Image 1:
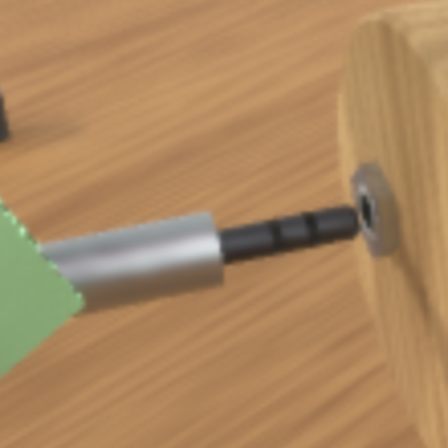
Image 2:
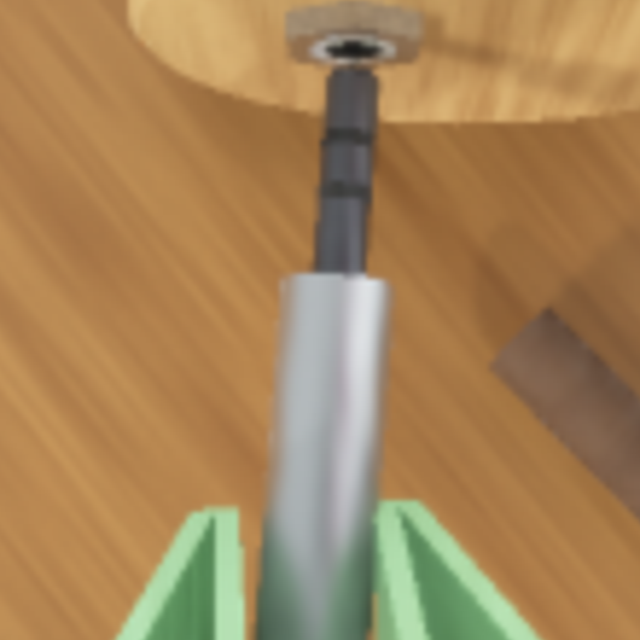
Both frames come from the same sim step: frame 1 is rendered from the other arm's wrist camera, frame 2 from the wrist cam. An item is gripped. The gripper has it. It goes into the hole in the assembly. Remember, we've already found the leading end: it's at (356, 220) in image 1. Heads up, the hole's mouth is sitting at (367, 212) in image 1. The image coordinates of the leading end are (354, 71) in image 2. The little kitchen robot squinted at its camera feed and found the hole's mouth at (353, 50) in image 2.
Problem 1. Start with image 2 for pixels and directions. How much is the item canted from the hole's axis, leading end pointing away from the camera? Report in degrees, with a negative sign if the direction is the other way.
0
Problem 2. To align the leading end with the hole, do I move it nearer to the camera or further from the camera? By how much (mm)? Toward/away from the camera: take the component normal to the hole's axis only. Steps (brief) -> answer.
Image 2: leading end at (354, 71), hole at (353, 50)
Image 1: leading end at (356, 220), hole at (367, 212)
Let g be the gap along the axis, d the offset away from image 2's camera, and s the offset to the right in image 2
s ≈ 0.0 mm
In image 2 it looks 1.3 mm out along the axis: 0.96 g + 0.29 d = 1.3
In image 1 it looks 0.5 mm across the axis (down is positive): 0.96 d + 0.29 s = 0.5
Solving: g = 1.2 mm, d = 0.5 mm
So: nearer, 0.5 mm
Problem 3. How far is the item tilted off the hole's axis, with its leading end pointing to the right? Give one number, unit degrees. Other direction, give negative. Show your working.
Leading end at (354, 71)
30 mm back along its center line: (319, 534)
If it were straight, that would be at (353, 535)
The difference has a component of 33.3 px to the left
At about 15.81 px/mm, that's 33.3 / 15.81 = 2.1 mm
Its back end leans asin(2.1 / 30) = 4° that way, so its leading end points to the right
So: +4
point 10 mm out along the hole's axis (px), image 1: (269, 234)
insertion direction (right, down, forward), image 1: [0.93, -0.22, 0.29]
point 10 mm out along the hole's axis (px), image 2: (353, 203)
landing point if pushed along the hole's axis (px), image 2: (354, 52)
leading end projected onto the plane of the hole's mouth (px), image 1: (368, 217)
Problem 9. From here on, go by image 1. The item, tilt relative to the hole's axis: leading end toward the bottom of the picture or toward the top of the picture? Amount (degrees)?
down, 1°
